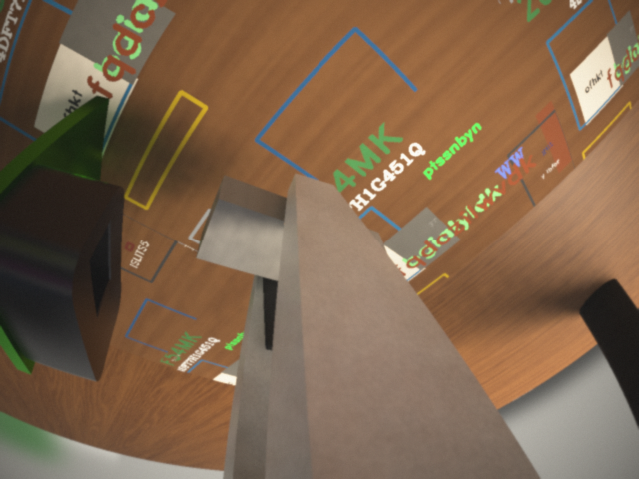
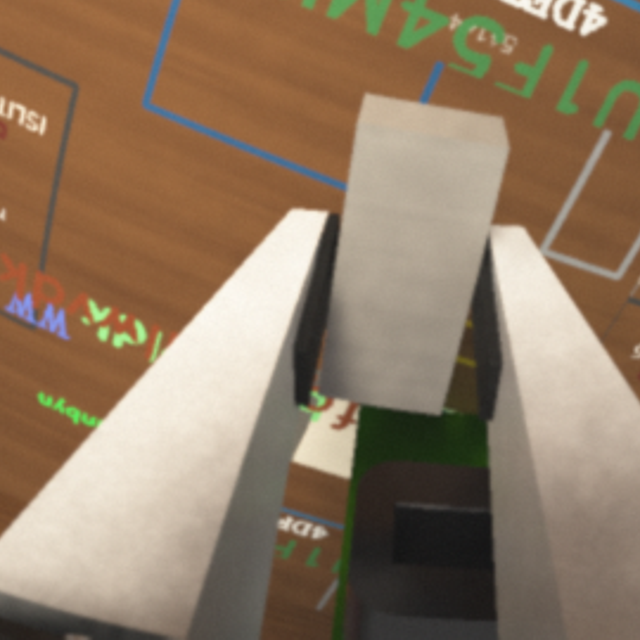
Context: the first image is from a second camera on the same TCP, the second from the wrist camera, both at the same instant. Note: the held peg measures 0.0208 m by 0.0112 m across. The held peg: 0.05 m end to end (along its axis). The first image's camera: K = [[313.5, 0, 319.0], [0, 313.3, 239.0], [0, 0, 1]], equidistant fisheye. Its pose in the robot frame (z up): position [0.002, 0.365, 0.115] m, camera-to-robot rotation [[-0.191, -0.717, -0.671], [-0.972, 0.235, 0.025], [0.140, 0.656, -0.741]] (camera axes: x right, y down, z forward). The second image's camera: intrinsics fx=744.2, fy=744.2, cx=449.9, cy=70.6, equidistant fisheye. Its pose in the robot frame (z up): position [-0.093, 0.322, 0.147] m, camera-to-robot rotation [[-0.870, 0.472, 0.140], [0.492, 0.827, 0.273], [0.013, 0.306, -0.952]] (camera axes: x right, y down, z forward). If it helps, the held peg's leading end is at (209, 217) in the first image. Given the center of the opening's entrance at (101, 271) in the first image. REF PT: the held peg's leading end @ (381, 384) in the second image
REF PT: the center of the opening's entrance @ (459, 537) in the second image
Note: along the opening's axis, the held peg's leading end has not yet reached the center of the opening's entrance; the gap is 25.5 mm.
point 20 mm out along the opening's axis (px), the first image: (170, 290)
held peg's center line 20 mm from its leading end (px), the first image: (277, 239)
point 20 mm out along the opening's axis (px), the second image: (477, 468)
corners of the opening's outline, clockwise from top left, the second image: (396, 503), (519, 512), (525, 569), (393, 561)
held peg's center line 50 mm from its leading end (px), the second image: (433, 122)
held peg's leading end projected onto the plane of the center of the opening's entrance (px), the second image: (369, 477)
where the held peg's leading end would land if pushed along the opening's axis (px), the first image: (119, 192)
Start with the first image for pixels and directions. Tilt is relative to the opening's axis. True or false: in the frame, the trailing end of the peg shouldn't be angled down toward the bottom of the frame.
True
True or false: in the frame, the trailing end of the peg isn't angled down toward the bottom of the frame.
False
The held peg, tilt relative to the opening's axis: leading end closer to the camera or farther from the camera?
closer
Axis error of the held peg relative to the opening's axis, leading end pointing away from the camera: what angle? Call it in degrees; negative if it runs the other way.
-2
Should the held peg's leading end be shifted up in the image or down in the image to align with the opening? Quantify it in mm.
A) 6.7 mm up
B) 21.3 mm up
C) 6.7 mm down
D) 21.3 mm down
D
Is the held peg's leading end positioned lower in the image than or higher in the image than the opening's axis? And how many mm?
higher, 21.3 mm
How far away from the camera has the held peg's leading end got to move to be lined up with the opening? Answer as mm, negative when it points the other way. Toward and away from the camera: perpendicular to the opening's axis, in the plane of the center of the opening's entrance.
3.0
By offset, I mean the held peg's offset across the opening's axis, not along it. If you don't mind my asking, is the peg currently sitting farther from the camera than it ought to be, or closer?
closer
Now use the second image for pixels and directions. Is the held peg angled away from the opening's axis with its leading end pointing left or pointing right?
left
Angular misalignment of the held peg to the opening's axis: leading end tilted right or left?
left
